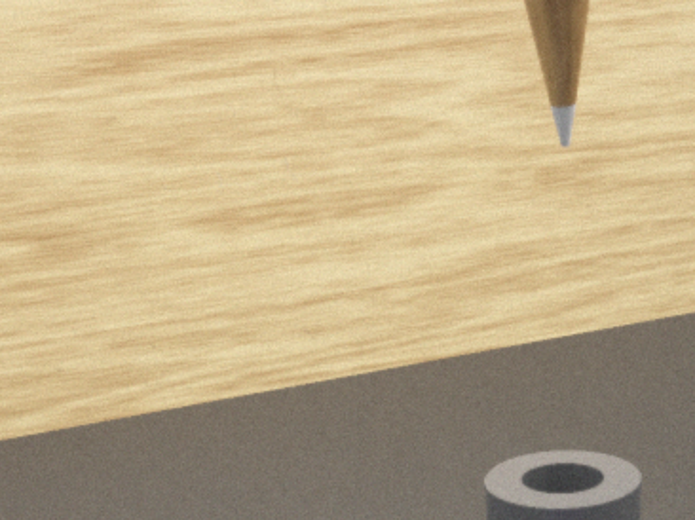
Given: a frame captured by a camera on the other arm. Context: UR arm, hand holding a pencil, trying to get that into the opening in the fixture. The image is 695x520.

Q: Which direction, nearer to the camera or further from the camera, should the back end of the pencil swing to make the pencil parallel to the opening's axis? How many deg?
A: further, 10.7 deg
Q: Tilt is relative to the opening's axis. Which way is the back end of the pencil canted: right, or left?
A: It's canted left.
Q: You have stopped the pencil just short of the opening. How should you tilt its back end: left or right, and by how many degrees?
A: Right, 2.3°
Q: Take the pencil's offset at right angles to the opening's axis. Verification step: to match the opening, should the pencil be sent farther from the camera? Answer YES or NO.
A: NO
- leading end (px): (565, 145)
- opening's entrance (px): (562, 478)
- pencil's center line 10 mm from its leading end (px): (560, 56)
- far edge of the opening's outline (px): (562, 463)
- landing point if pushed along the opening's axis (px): (571, 474)
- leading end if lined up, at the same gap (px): (555, 147)
